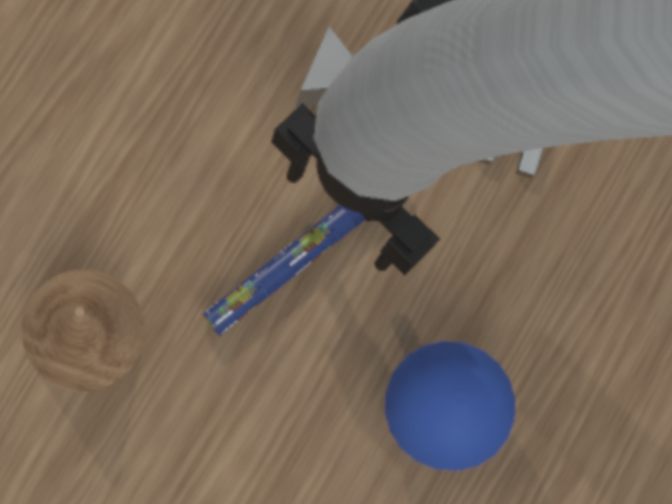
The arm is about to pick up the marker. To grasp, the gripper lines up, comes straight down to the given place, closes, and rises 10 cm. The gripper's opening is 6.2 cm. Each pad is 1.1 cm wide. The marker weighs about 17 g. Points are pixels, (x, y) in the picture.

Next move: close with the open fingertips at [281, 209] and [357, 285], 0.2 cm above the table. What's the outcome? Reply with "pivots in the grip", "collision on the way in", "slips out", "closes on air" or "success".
success
